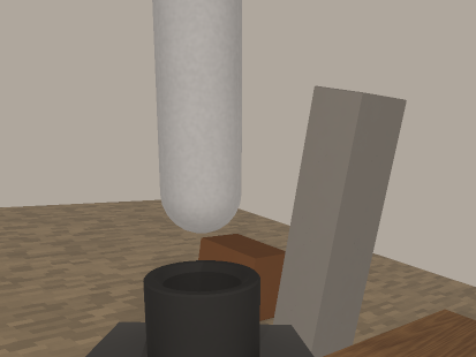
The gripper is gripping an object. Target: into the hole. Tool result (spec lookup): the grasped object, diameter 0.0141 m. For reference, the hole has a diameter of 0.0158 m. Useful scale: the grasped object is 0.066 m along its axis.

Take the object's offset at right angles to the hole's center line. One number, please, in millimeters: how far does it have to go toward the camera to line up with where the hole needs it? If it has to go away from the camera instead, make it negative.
-9.9 mm

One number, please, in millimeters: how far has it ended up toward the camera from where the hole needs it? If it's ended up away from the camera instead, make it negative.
+9.9 mm

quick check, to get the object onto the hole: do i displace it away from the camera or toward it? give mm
away from the camera, 9.9 mm
